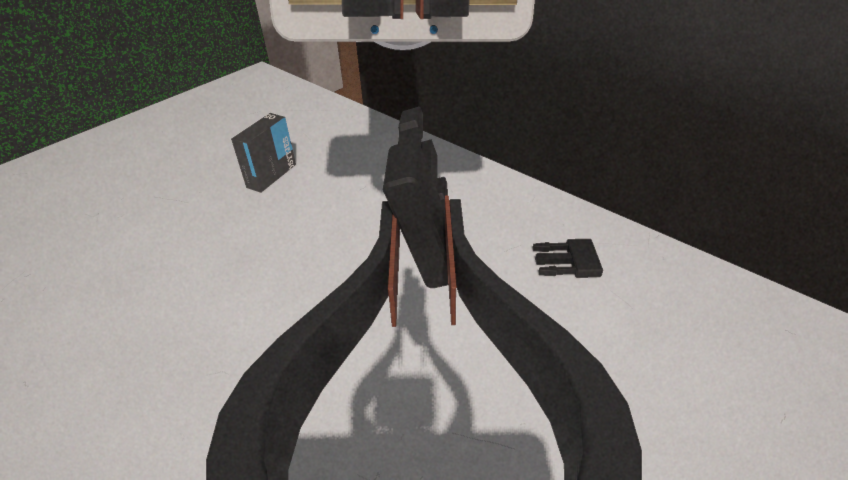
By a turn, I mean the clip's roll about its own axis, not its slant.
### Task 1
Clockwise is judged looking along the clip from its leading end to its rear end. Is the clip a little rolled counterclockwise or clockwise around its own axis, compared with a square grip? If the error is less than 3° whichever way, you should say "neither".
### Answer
clockwise
